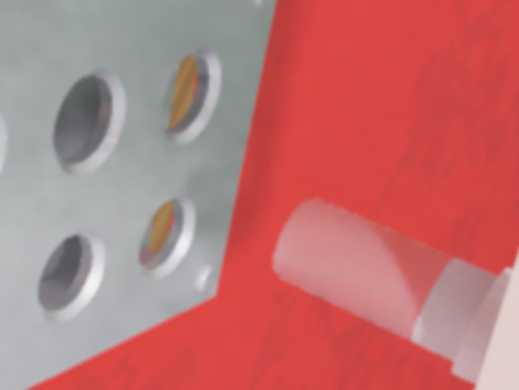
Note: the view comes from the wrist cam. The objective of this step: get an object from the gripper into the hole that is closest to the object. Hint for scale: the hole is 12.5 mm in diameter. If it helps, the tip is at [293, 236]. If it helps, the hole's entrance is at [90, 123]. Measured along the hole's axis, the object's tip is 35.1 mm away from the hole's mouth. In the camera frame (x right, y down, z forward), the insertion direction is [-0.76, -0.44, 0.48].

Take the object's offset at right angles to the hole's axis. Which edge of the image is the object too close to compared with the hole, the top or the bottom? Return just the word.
bottom

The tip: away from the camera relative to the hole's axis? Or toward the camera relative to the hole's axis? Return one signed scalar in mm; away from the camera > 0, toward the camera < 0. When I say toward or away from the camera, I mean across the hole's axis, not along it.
-0.7

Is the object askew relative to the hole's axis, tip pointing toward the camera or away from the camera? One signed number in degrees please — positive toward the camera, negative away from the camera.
7

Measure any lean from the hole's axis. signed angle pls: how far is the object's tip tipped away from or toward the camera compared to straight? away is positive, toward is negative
-7°
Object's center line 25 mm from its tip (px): [487, 324]
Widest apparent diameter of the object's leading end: 79 px
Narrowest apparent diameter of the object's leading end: 23 px
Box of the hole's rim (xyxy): [59, 78, 119, 167]
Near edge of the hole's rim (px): [64, 112]
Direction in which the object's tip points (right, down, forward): [-0.81, -0.45, 0.37]
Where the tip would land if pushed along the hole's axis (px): [79, 143]
